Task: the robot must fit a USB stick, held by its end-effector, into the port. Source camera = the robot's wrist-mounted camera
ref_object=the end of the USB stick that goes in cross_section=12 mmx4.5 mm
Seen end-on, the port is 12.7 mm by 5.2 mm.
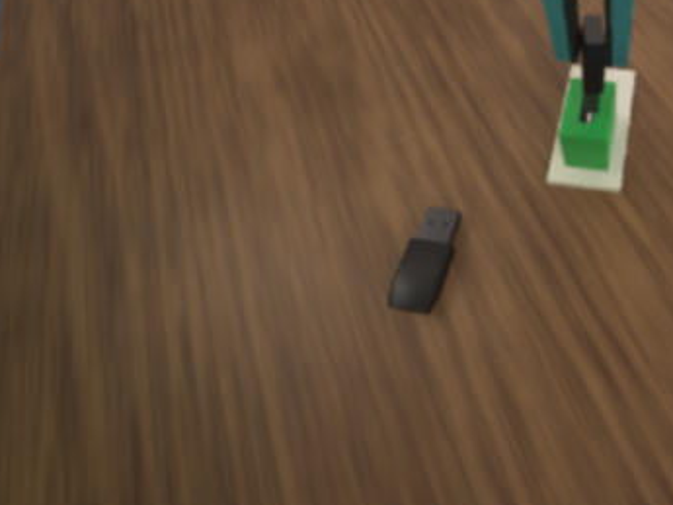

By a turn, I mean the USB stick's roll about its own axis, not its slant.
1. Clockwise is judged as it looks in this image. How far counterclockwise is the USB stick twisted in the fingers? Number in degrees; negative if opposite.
14
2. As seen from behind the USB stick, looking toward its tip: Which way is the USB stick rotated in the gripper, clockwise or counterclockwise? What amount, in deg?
Counterclockwise, 14°
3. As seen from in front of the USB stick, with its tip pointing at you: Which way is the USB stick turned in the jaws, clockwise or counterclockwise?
Clockwise
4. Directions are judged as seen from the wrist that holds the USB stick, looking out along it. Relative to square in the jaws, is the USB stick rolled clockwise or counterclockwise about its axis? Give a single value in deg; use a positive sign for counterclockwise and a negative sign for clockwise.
14
